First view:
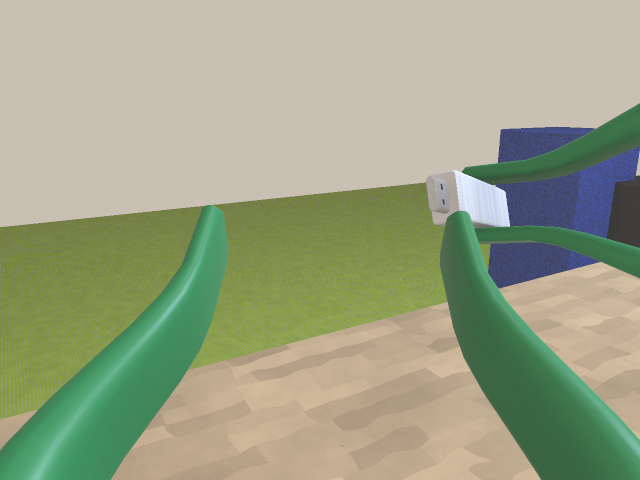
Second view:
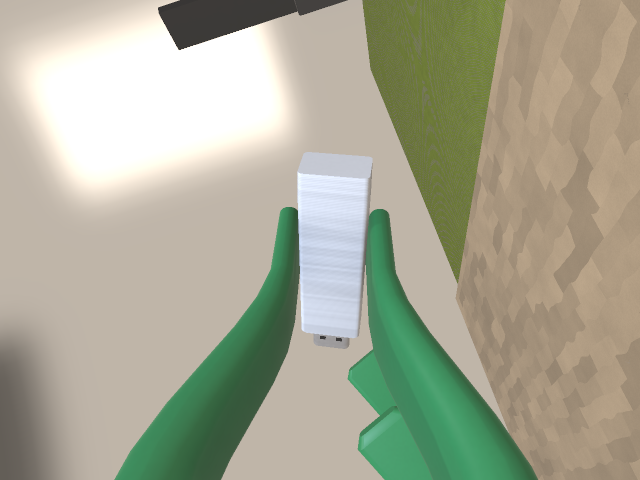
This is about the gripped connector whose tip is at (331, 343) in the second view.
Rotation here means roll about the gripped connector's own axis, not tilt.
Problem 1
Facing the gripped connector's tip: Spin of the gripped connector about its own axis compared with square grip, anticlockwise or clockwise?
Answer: Anticlockwise
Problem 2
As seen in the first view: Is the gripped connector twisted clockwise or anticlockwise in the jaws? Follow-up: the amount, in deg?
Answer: 6° anticlockwise
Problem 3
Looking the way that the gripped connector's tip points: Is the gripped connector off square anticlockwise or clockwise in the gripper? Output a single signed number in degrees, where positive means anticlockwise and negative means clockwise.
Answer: -6
